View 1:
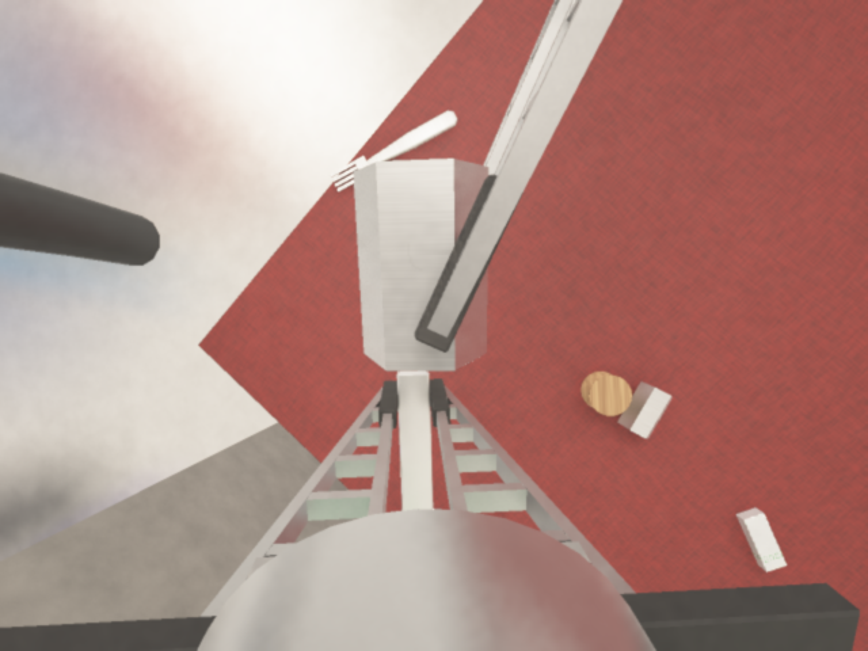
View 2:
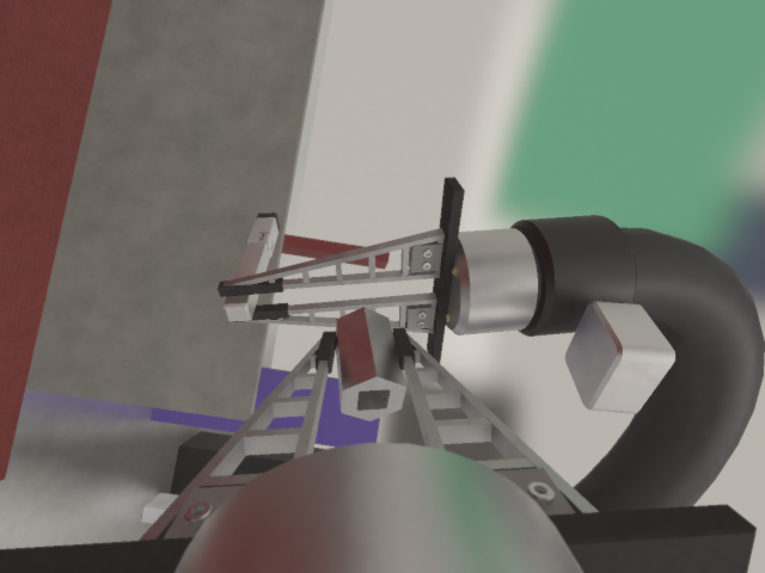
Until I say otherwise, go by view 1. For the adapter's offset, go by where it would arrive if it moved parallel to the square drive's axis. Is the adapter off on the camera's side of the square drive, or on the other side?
the camera's side
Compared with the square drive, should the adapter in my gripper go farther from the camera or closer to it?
It should go farther from the camera.
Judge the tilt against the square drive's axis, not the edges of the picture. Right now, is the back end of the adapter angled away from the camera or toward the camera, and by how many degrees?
Toward the camera, 5 degrees
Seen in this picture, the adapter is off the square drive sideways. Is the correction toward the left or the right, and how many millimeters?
Toward the left, 3.8 mm
